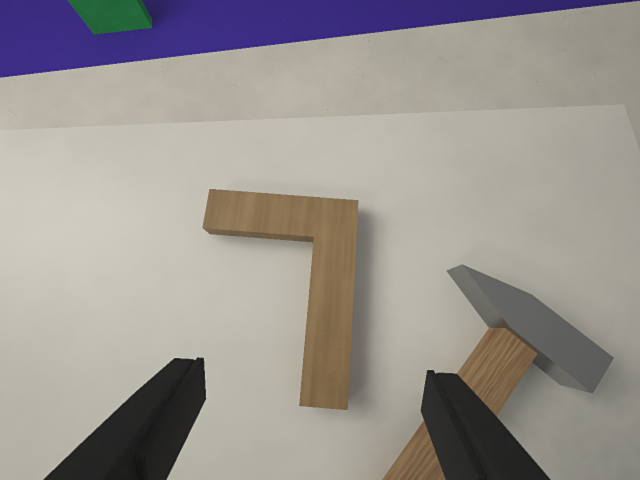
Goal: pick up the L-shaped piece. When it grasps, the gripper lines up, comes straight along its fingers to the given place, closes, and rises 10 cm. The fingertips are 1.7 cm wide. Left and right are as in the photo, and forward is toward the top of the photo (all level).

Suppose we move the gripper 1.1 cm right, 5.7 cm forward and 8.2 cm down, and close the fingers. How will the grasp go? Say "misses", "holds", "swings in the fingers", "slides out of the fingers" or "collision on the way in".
holds

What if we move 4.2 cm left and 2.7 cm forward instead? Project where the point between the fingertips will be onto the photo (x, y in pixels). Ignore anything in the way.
(199, 302)

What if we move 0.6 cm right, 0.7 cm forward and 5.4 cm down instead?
(327, 348)

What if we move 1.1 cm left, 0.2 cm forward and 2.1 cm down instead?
(287, 369)

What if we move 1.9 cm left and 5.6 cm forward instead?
(265, 227)

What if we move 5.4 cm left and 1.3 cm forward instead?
(159, 343)

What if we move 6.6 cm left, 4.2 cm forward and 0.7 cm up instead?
(126, 258)

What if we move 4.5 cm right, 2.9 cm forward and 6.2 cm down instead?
(398, 306)
